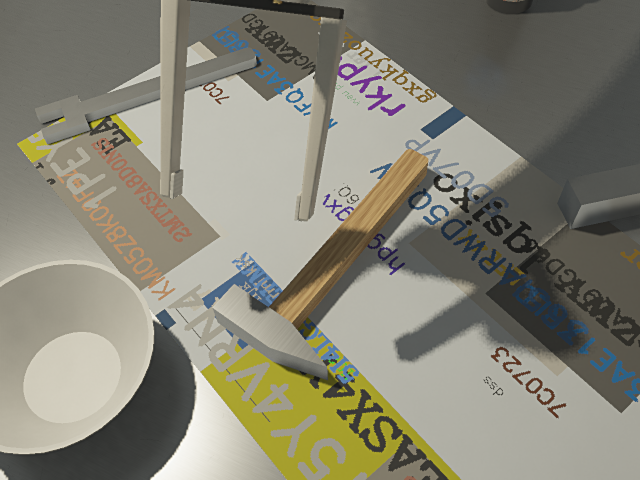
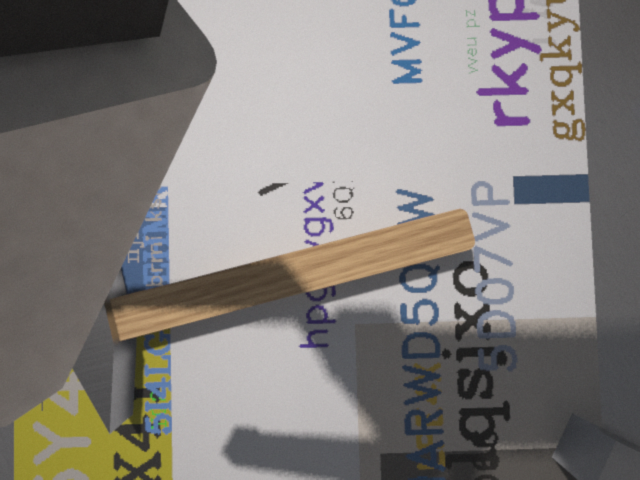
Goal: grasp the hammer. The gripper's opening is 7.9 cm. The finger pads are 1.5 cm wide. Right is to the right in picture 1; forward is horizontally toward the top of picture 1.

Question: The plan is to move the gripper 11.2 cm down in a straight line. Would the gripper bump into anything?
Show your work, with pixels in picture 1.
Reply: Path of the gripper's tip: [236, 206] to [256, 292]
Height above the table: 12.0 cm to 0.8 cm
After 9.7 cm, a finger hits the hammer at [307, 289].
Answer: Yes
